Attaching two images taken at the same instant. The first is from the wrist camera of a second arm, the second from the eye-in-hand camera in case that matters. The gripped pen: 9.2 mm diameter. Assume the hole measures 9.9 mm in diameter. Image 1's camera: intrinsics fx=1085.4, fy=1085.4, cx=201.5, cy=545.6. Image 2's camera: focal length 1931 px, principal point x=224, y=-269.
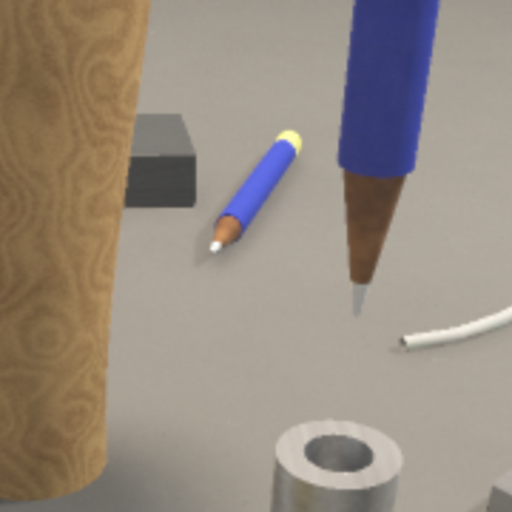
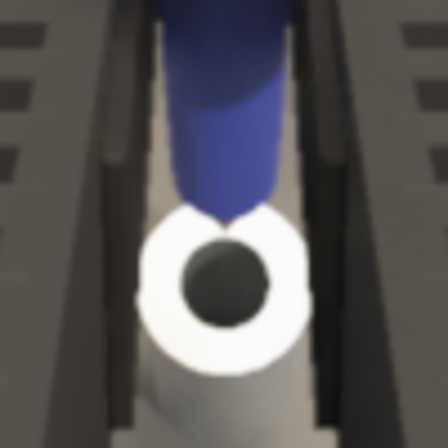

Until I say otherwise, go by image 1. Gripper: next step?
It's lined up and straight, so guide it straight in.
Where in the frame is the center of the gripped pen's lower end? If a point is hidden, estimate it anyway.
x=356, y=315
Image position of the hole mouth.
x=338, y=453
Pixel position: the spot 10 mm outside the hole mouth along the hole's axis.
x=346, y=390
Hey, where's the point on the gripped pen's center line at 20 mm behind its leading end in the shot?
x=376, y=158
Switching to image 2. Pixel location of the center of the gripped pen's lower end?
x=225, y=228
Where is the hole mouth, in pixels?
x=225, y=283
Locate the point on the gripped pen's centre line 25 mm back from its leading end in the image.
x=224, y=149
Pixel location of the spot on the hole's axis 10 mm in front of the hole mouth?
x=225, y=259
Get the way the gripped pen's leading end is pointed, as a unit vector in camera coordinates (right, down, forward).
[0.00, 0.49, 0.87]
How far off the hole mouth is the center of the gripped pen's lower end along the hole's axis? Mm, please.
21 mm
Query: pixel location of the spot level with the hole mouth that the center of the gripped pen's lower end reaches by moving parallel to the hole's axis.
x=225, y=282
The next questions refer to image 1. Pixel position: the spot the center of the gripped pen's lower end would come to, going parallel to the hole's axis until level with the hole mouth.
x=338, y=453
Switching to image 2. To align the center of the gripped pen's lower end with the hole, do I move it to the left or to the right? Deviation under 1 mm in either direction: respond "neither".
neither
